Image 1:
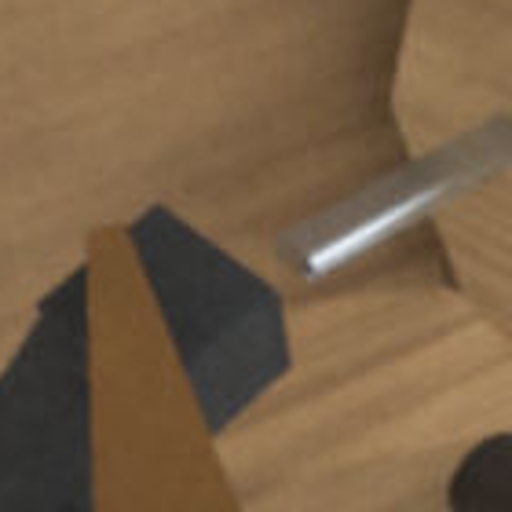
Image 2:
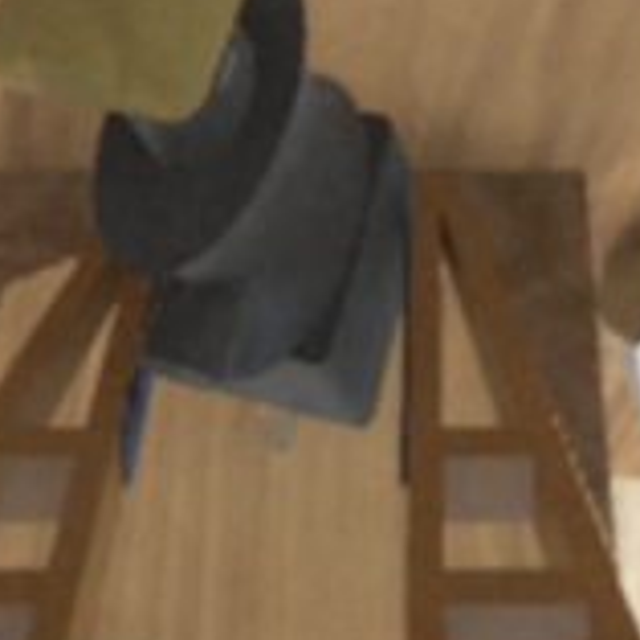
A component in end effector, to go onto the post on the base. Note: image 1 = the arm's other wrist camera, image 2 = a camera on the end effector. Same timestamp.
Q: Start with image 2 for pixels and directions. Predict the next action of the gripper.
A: Tilt the component's tail end 10° to the right and 3° further from the camera, pivoting on its leading end. Twist it 15° anticlockwise, as seen from its tail end. Shift the component 0.62 cm to the left and 0.94 cm further from the camera. Then push it straight on.
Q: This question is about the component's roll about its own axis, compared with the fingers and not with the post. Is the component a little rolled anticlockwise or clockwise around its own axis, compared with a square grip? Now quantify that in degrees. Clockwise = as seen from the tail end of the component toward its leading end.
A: 15° clockwise
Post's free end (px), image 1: (288, 263)
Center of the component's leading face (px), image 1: (225, 284)
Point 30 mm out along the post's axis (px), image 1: (92, 374)
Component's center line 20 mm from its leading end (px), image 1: (100, 392)
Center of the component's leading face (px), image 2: (324, 291)
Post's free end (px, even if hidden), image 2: (258, 269)
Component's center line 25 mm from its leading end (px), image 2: (261, 191)
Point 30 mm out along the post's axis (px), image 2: (234, 125)
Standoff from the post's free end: 1.34 cm
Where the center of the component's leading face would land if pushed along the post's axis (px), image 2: (330, 348)
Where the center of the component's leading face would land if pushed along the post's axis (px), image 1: (316, 233)
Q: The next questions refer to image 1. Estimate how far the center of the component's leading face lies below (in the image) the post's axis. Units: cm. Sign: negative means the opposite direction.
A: -0.15
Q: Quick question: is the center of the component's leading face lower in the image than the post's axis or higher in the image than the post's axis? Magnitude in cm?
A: 0.15 cm higher
